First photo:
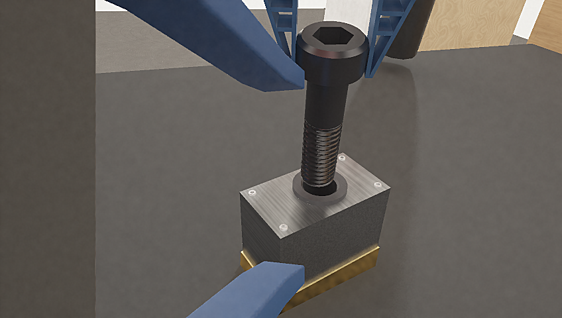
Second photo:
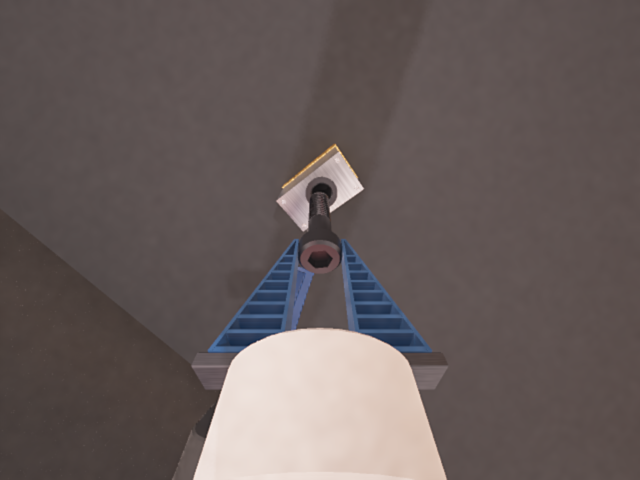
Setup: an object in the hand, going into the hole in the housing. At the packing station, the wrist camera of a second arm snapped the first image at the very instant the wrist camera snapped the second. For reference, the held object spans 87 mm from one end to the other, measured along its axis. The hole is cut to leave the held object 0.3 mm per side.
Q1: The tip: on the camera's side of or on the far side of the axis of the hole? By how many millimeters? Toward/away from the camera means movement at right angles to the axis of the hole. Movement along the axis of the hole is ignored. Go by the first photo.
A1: camera's side, 4 mm
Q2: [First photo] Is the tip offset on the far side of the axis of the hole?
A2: no
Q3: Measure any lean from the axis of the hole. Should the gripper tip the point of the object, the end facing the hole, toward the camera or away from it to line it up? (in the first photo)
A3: Toward the camera
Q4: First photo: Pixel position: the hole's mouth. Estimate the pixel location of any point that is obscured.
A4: [319, 183]
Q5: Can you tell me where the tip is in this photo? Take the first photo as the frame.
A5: [317, 175]
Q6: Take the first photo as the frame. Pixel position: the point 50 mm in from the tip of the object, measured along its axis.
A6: [325, 104]
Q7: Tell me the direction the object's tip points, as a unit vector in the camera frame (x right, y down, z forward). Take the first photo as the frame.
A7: [-0.01, 0.71, 0.70]
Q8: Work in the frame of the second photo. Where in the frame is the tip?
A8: [319, 200]
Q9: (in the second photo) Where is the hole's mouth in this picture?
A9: [321, 193]
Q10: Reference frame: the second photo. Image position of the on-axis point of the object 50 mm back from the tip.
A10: [319, 229]
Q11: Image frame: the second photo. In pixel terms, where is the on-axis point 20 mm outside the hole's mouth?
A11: [321, 200]
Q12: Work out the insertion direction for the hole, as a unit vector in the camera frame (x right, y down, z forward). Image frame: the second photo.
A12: [0.00, -0.47, 0.88]
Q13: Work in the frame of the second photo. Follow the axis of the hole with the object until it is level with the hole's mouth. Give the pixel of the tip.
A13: [319, 197]
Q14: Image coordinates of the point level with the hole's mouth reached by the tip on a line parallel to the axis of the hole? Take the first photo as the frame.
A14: [316, 187]
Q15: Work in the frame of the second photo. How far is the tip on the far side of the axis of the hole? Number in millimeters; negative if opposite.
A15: 4
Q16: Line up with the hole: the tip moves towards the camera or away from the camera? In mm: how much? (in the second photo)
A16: towards, 4 mm
